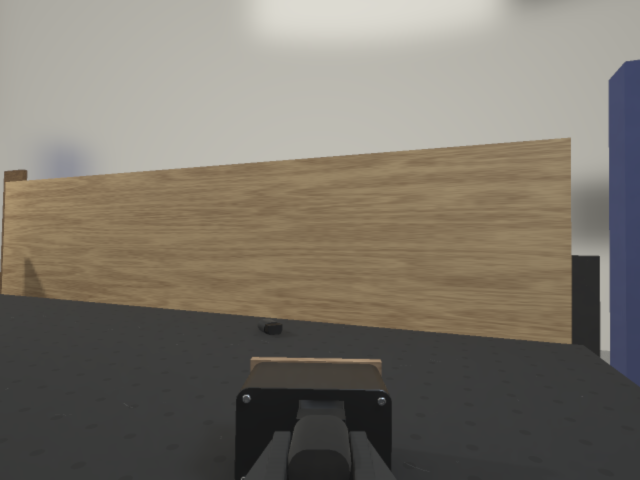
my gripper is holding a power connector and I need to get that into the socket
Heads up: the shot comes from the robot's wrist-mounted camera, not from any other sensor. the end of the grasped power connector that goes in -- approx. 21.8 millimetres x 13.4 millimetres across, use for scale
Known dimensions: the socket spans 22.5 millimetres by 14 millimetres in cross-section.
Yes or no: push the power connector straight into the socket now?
No. Swing the power connector's back end 2.1 deg away from the camera, pivoting on its tip. Then push it straight in.
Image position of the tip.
(321, 422)
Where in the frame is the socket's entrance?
(321, 414)
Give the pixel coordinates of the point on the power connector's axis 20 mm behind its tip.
(320, 443)
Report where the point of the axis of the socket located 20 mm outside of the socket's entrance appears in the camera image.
(321, 434)
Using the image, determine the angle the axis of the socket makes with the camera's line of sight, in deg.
23.9
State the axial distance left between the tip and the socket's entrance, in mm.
8.5
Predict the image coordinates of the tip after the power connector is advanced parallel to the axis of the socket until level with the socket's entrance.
(321, 414)
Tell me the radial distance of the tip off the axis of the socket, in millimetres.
0.1
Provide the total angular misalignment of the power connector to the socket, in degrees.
2.4
